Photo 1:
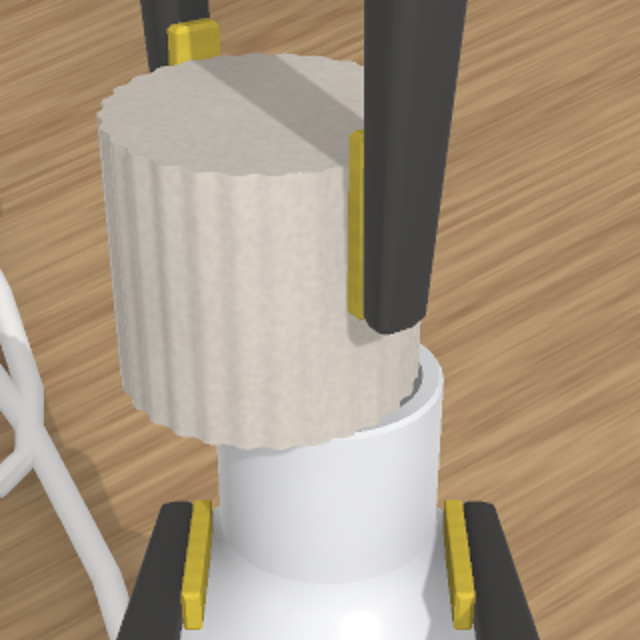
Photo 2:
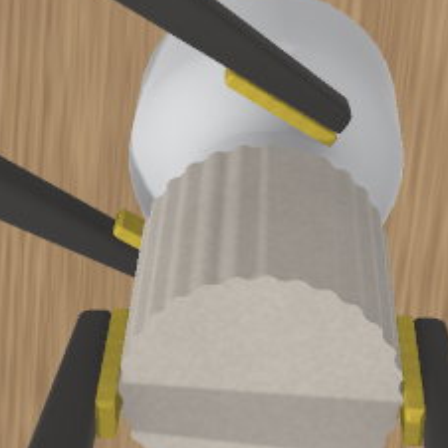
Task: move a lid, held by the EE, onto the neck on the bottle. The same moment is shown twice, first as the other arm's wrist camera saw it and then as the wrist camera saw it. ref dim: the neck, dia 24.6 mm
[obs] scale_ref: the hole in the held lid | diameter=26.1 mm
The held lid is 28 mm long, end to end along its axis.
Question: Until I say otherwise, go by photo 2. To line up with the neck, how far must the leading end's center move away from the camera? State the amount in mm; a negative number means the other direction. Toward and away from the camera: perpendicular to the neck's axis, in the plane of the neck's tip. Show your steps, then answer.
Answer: Photo 2: leading end at (264, 252), neck at (262, 285)
Photo 1: leading end at (269, 364), neck at (328, 371)
Let g be the gap along the axis, d the offset away from photo 2's camera, and s the offset to the right in photo 2
s ≈ 0.1 mm
In photo 2 it looks -4.1 mm out along the axis: 0.57 g + 0.82 d = -4.1
In photo 1 it looks 0.7 mm out along the axis: 0.85 g + 0.29 d + 0.44 s = 0.7
Solving: g = 3.2 mm, d = -7.3 mm
=> 7.3

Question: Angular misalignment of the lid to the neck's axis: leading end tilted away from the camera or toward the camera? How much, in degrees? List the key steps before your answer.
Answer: If it were straight, the lid would be seen about 33° from end-on
It's seen about 33° from end-on
Its tail end leans 33 - 33 = 0°
=> 0 deg

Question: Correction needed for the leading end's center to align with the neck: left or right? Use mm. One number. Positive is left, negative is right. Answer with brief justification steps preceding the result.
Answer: Leading end at (264, 252), neck at (262, 285)
Gap along the axis ≈ 3.2 mm
Pushed straight on, it lands at (264, 238)
Its miss has a component of 0.7 px right
Scale that way ≈ 7.8 px/mm
Offset = 0.7 / 7.8 = 0.1 mm
=> 0.1
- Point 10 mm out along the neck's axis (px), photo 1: (329, 289)
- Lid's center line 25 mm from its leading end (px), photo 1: (264, 137)
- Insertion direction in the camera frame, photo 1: [0.00, 0.84, 0.54]
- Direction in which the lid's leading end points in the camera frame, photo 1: [0.00, 0.84, 0.54]
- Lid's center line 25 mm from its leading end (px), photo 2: (261, 378)
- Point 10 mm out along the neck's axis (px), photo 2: (261, 331)
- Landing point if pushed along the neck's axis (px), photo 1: (270, 391)

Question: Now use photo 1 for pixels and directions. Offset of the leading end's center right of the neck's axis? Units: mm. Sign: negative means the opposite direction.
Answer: -6.2

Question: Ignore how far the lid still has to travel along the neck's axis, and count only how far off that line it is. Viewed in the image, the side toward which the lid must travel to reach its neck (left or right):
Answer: Right
